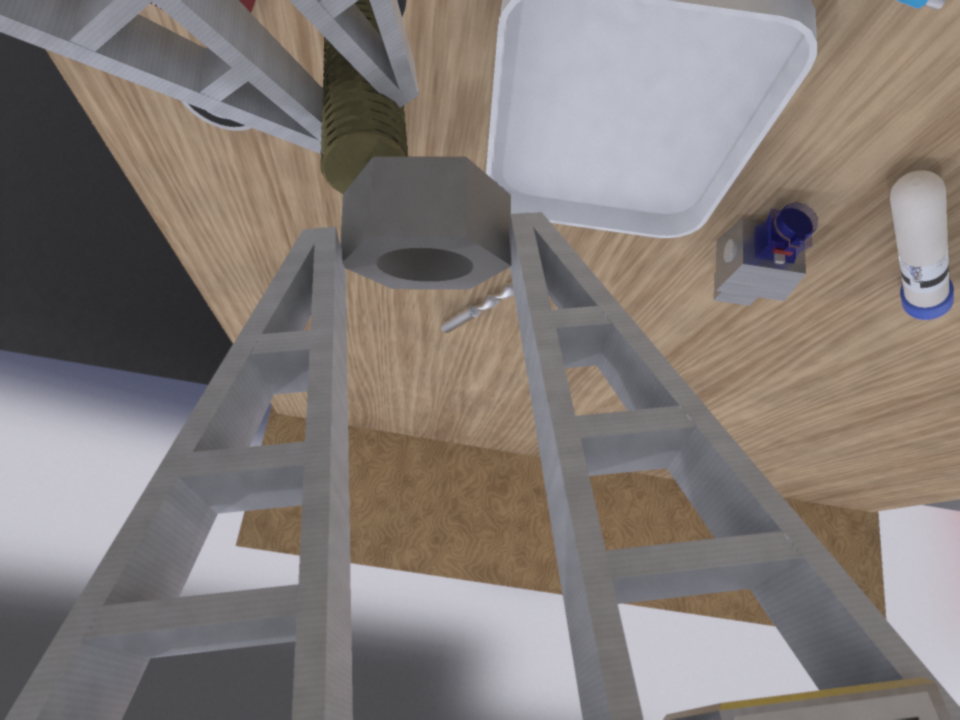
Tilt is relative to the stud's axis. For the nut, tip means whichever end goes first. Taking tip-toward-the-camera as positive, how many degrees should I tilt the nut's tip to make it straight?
-20 degrees
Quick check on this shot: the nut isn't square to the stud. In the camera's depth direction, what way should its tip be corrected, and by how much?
Away from the camera, 20°
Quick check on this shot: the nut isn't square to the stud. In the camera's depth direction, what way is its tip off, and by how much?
Toward the camera, 20°
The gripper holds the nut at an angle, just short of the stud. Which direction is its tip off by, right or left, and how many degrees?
Right, 5 degrees
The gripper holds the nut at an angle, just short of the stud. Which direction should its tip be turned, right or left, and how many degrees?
Left, 5 degrees
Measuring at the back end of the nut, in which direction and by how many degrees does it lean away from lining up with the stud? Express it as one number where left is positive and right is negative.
+5°
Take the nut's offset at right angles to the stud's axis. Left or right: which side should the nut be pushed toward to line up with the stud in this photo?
left
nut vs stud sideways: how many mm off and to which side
8.0 mm, right
